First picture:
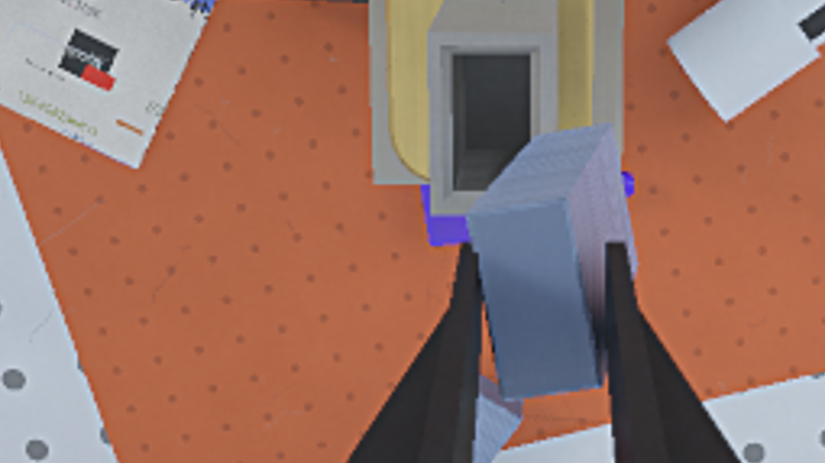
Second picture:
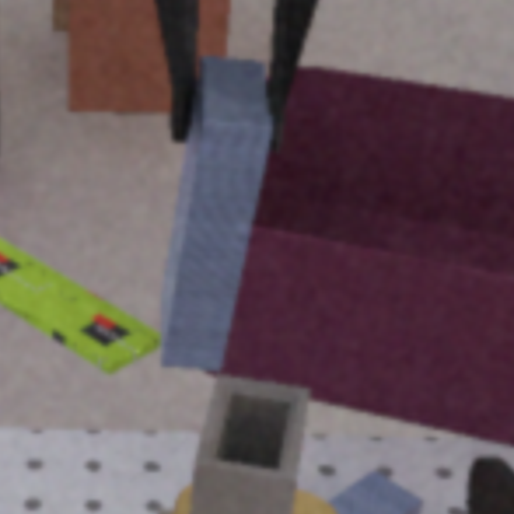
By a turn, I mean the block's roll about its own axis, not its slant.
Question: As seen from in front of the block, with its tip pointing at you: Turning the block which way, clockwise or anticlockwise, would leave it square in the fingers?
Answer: Anticlockwise
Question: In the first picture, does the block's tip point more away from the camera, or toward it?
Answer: Away
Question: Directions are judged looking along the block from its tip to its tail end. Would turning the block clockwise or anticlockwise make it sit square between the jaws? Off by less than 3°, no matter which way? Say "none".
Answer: Anticlockwise
